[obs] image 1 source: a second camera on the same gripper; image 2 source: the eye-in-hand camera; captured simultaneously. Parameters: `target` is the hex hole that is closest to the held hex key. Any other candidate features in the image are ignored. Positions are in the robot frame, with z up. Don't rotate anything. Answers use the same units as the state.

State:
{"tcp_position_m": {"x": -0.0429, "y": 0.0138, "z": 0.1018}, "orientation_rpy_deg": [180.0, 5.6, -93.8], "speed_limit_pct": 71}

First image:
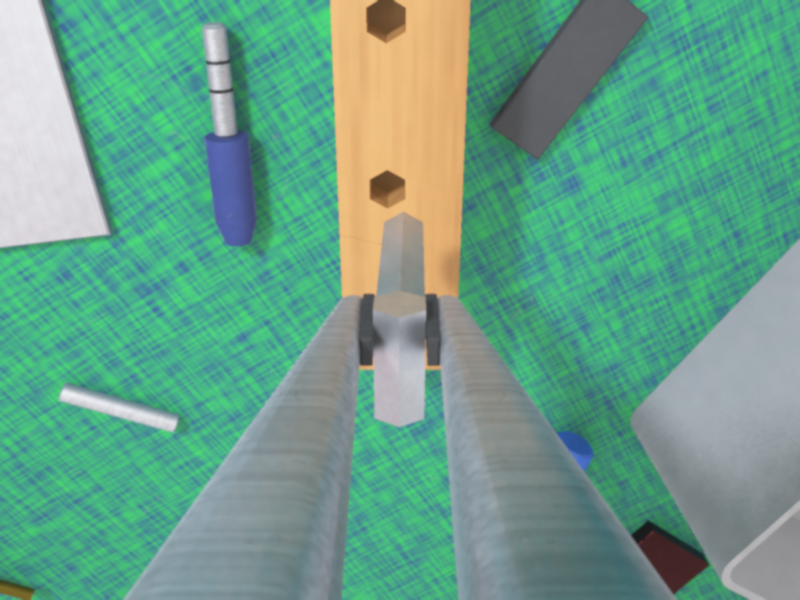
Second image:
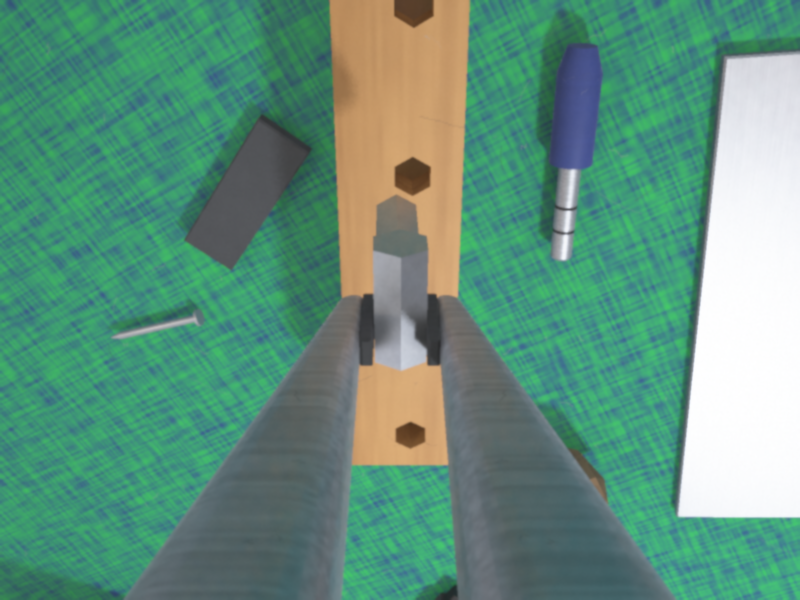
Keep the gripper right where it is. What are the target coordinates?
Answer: {"x": -0.0429, "y": 0.0138, "z": 0.1018}
